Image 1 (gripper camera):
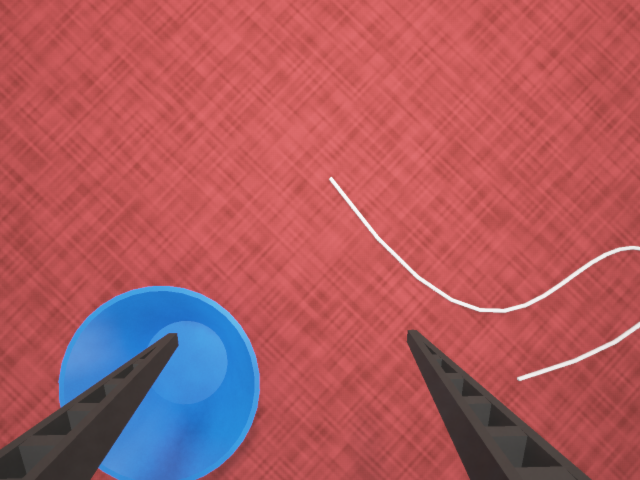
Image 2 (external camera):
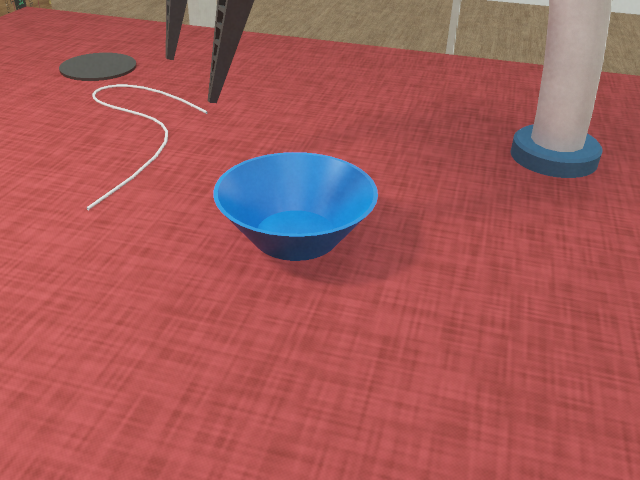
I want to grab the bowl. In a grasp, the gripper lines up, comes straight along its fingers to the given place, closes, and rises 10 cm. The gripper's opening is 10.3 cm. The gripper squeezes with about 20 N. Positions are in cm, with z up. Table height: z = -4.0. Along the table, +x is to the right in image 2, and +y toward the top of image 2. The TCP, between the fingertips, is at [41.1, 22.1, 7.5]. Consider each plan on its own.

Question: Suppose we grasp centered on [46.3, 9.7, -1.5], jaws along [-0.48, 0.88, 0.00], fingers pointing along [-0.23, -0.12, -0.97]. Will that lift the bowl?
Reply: No.

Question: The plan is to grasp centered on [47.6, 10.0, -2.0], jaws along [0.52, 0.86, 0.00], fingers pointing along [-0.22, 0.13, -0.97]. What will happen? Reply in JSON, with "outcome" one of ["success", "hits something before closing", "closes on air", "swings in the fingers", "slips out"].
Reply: {"outcome": "swings in the fingers"}

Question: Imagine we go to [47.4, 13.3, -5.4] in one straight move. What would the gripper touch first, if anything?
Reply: The bowl

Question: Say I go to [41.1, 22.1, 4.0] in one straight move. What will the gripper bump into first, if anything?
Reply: Nothing

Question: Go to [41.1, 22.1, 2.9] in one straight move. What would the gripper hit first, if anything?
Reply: Nothing
